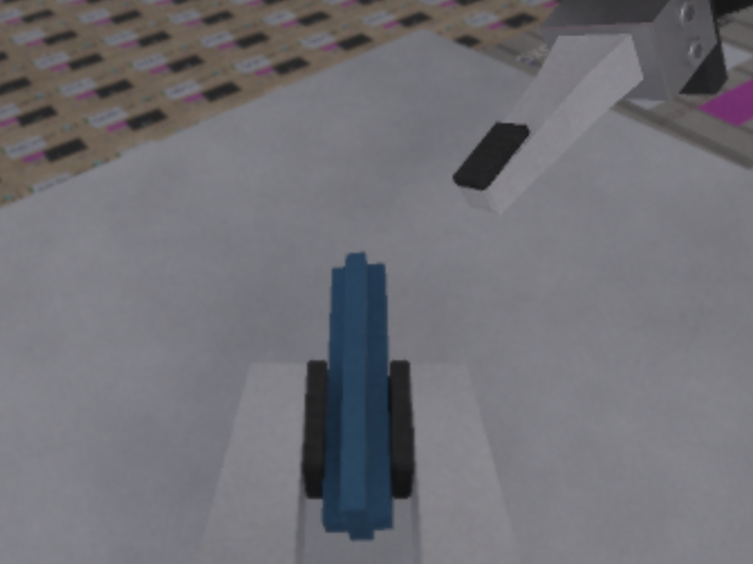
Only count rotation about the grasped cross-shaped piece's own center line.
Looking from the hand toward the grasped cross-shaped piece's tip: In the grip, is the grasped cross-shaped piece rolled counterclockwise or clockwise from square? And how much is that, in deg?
Counterclockwise, 8°
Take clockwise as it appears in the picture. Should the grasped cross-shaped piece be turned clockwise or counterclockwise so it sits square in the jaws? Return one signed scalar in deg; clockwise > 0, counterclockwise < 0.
8
